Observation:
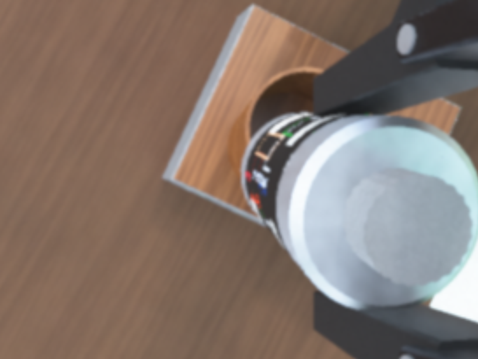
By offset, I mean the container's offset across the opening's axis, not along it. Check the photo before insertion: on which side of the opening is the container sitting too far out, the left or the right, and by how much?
The left, 5.8 mm
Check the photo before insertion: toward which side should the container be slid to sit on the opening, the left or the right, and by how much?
The right, 5.8 mm
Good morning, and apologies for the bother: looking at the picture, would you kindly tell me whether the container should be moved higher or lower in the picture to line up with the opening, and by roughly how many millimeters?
Higher, by 15.5 mm
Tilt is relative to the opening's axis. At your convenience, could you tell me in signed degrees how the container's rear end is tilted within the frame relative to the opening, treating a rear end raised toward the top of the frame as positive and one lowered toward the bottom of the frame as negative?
-9°
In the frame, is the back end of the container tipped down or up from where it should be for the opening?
down
